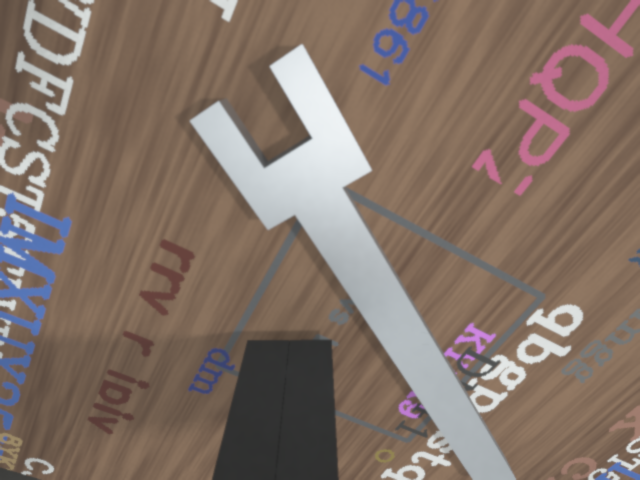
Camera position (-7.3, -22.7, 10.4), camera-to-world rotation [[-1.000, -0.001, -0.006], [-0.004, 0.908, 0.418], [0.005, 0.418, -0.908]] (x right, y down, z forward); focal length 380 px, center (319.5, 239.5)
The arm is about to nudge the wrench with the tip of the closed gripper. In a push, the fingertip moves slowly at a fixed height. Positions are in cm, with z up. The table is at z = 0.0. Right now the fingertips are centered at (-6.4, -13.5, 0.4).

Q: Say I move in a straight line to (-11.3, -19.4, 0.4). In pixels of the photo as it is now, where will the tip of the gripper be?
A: (461, 196)

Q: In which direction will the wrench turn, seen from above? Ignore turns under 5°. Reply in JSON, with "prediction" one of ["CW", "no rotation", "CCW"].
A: {"prediction": "CW"}
